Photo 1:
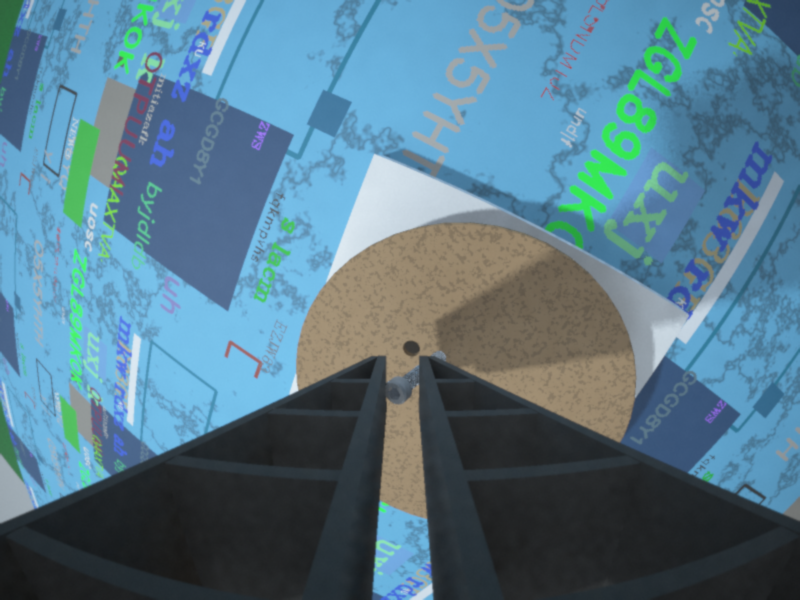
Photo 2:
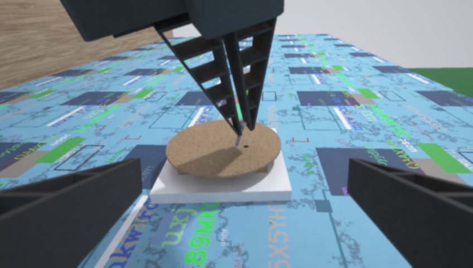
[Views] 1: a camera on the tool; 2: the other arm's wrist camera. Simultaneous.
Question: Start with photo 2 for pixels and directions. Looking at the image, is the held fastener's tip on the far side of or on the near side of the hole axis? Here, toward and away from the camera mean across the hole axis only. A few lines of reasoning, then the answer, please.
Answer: Photo 2: tip at (236, 145), hole at (245, 146)
Photo 1: tip at (440, 357), hole at (411, 348)
Let g be the gap along the axis, d the offset away from photo 2's camera, and s the offset to the right in photo 2
s ≈ -8.3 mm
In photo 2 it looks 1.2 mm out along the axis: 0.86 g + 0.5 d + 0.01 s = 1.2
In photo 1 it looks -1.5 mm out along the axis: 0.45 g + 0.89 d + 0.05 s = -1.5
Solving: g = 3.1 mm, d = -2.8 mm
Answer: near side
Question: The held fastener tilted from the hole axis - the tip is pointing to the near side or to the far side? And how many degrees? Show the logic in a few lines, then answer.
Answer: Tip at (236, 145)
20 mm back along its center line: (242, 124)
If it were straight, that would be at (235, 125)
The difference has a component of 1.1 px to the far side
At about 0.5 px/mm, that's 1.1 / 0.5 = 2.2 mm
Its rear end leans asin(2.2 / 20) = 6° that way, so its tip points to the near side
Answer: near side, 6 deg
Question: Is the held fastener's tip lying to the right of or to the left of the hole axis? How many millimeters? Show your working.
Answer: Tip at (236, 145), hole at (245, 146)
Gap along the axis ≈ 3.1 mm
Pushed straight in, it lands at (236, 148)
Its miss has a component of 9.2 px left
Scale that way ≈ 1.11 px/mm
Offset = 9.2 / 1.11 = 8.3 mm
Answer: left, 8.3 mm
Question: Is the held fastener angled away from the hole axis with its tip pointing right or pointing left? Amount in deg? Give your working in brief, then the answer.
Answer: Tip at (236, 145)
20 mm back along its center line: (242, 124)
If it were straight, that would be at (235, 125)
The difference has a component of 7.0 px right
At about 1.17 px/mm, that's 7.0 / 1.17 = 6.0 mm
Its rear end leans asin(6.0 / 20) = 17° that way, so its tip points left
Answer: left, 17 deg
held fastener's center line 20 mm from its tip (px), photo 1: (401, 387)
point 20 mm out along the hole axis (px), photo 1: (394, 381)
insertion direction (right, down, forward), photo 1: [0.23, -0.32, 0.92]
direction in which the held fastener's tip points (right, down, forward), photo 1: [0.53, -0.28, 0.80]
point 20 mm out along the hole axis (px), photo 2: (245, 126)
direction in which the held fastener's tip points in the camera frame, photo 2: [-0.27, 0.91, 0.32]
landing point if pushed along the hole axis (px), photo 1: (441, 352)
